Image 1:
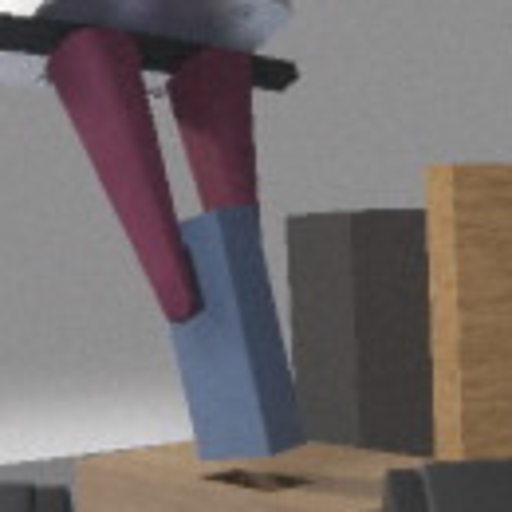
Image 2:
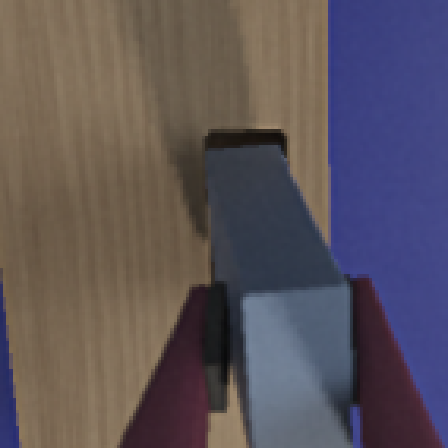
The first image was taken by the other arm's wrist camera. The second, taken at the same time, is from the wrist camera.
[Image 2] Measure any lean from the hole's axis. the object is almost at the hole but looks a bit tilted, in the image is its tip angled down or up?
its tip is angled up.
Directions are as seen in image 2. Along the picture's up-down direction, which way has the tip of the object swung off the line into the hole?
Upward
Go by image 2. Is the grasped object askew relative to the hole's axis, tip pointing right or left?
Left
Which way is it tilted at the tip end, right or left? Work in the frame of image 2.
left
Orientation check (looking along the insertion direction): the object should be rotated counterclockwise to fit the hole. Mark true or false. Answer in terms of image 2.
False
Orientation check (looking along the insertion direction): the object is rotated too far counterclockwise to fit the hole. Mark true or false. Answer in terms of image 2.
True
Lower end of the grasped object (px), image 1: (252, 453)
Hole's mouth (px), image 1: (254, 479)
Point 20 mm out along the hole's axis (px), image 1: (249, 393)
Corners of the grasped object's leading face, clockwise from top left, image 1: (199, 462), (235, 450), (308, 443), (270, 456)
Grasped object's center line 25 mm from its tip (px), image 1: (228, 347)
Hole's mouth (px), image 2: (247, 214)
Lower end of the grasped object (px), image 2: (246, 226)
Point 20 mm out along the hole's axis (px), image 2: (249, 241)
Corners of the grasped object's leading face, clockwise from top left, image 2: (204, 150), (278, 144), (286, 295), (217, 302)
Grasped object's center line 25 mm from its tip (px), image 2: (266, 287)
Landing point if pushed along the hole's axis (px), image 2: (246, 218)
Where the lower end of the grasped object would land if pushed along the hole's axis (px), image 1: (253, 479)
